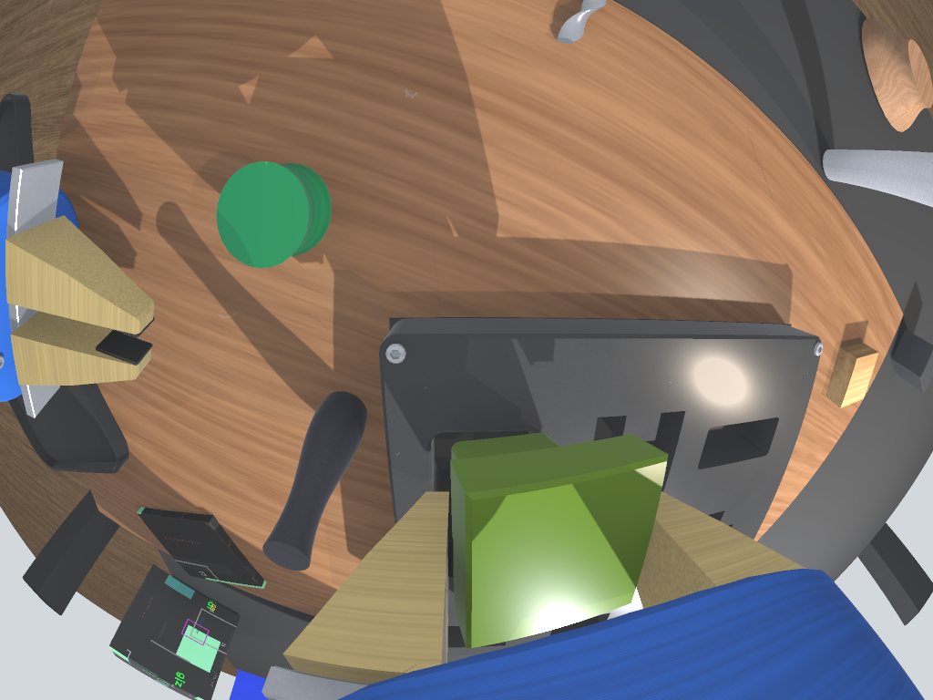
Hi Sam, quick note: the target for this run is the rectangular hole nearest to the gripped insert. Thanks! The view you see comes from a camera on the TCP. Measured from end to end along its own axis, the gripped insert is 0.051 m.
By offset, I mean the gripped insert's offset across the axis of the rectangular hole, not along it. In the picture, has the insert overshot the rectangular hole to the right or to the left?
It has overshot to the right.
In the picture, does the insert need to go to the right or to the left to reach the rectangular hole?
It needs to go to the left.
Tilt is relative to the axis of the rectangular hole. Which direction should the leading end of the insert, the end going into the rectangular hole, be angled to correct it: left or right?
right
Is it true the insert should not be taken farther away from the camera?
No
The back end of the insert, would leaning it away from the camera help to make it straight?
Yes
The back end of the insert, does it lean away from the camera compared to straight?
No
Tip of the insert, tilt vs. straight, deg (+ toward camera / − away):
-6°
